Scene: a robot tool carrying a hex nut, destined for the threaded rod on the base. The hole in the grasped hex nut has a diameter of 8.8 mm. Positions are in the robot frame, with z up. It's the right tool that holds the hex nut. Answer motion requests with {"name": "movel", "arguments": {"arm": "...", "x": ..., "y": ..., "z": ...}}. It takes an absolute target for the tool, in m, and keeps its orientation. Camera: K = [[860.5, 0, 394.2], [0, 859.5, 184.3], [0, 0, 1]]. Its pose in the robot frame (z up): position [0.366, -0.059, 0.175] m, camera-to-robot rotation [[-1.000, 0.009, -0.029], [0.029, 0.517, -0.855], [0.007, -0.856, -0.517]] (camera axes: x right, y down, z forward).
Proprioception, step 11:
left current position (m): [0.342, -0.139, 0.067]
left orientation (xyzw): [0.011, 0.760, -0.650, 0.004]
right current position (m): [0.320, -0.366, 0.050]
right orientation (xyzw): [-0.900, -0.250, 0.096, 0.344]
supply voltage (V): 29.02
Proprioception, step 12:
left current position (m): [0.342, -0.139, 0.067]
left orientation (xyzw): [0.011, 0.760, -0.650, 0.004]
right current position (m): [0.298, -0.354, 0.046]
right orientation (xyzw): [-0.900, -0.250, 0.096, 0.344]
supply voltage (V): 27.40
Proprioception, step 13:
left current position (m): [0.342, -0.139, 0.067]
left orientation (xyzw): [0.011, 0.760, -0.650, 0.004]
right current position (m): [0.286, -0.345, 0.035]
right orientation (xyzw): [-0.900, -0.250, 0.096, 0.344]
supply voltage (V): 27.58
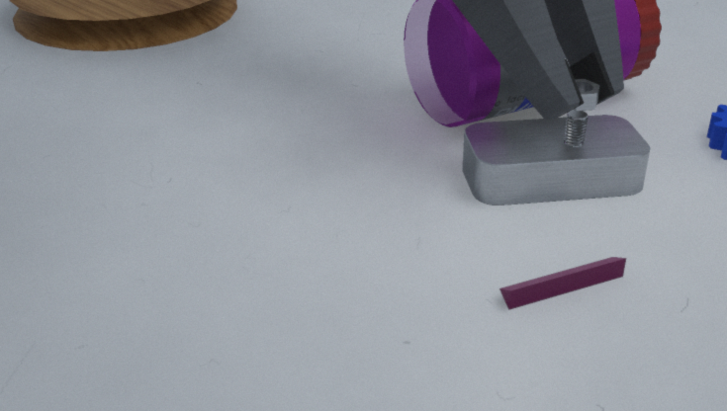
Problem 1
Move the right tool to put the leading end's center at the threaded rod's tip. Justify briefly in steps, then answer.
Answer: Now at [0.286, -0.345, 0.035]
Move by [0.000, 0.000, -0.004]
x: 0.286 + 0.000 = 0.286
y: -0.345 + 0.000 = -0.345
z: 0.035 - 0.004 = 0.031
=> {"name": "movel", "arguments": {"arm": "right", "x": 0.286, "y": -0.345, "z": 0.031}}
